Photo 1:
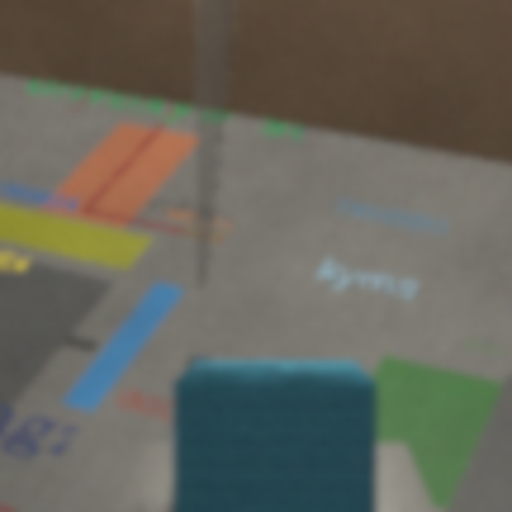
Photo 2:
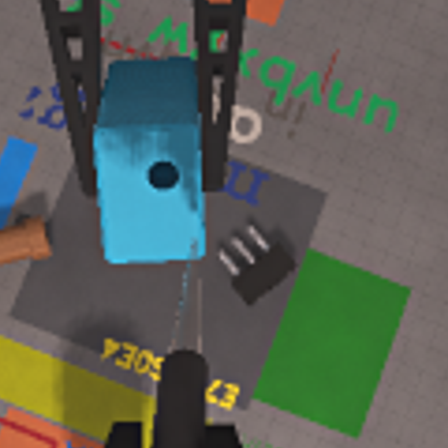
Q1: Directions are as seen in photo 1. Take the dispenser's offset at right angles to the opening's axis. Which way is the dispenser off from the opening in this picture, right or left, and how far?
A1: Left, 4.9 mm
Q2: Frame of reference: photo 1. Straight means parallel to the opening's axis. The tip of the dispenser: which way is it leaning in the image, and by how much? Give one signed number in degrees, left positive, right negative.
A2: 3°
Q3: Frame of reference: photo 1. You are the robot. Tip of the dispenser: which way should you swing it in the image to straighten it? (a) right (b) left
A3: a
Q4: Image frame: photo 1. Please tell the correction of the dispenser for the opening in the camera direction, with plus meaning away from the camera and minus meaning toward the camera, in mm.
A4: -9.8 mm
